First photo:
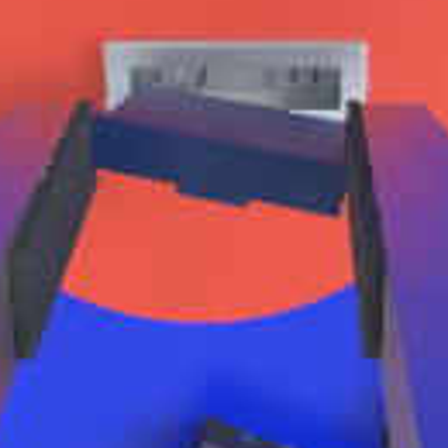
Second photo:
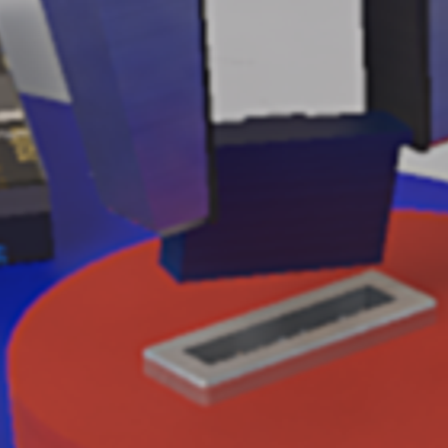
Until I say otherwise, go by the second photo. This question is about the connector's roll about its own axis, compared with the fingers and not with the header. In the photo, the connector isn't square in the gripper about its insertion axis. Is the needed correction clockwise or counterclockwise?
Counterclockwise
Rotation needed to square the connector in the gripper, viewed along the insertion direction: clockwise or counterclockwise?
Counterclockwise
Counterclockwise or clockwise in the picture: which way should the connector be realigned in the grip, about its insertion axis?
counterclockwise
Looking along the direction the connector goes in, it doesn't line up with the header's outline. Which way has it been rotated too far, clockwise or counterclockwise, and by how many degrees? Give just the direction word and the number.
clockwise 9
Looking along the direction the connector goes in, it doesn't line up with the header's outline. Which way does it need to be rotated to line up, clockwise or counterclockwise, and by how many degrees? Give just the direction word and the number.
counterclockwise 9
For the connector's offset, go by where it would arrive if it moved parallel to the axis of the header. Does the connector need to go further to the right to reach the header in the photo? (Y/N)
Y
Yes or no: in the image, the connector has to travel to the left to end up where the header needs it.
No
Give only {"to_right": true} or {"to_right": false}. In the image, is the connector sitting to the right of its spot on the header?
{"to_right": false}
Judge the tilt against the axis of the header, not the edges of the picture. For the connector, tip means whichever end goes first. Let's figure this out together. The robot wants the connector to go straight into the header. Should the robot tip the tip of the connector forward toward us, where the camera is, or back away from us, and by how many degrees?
Forward toward us, 2 degrees.
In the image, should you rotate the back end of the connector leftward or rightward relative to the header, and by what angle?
Leftward, 11°
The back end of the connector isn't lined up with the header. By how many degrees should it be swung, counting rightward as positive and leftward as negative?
-11°
